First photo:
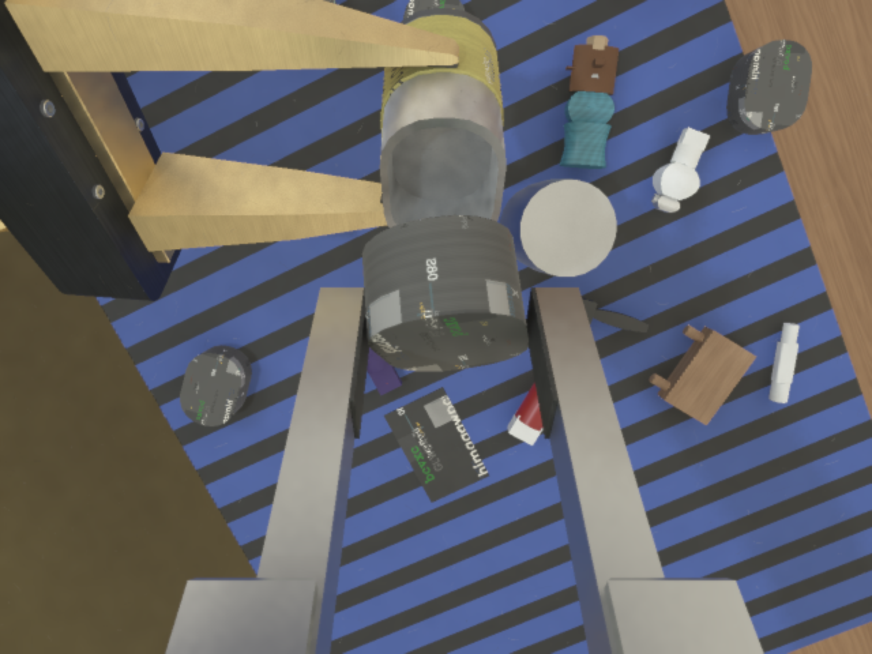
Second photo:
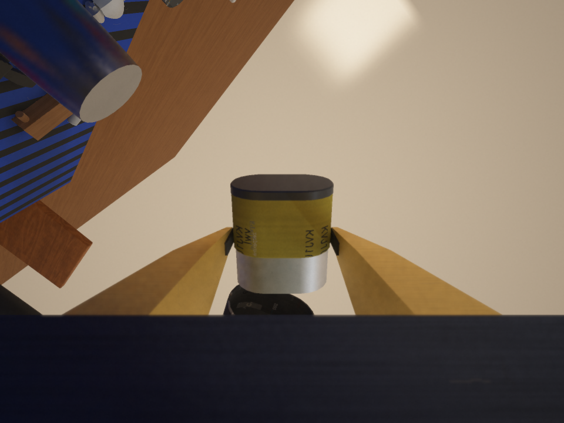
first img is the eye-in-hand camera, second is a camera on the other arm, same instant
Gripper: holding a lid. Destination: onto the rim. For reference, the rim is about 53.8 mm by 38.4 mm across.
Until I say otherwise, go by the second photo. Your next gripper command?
Tilt the lid's rear end 17.0° right and 6.0° towards the camera, pivoting on its leading end. Twist it 12.3° clockwise, as seen from its rear end. Move the lid 6 mm right. Then push it straight on.
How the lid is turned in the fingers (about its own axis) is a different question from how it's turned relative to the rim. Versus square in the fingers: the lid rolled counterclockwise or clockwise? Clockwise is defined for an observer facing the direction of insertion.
counterclockwise
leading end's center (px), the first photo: (443, 262)
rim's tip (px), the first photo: (442, 191)
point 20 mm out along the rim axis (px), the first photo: (443, 237)
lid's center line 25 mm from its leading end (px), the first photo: (452, 341)
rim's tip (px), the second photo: (282, 275)
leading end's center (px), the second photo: (272, 309)
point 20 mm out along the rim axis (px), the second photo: (282, 303)
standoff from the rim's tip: 25 mm
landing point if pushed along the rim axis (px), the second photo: (272, 275)
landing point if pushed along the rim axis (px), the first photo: (442, 204)
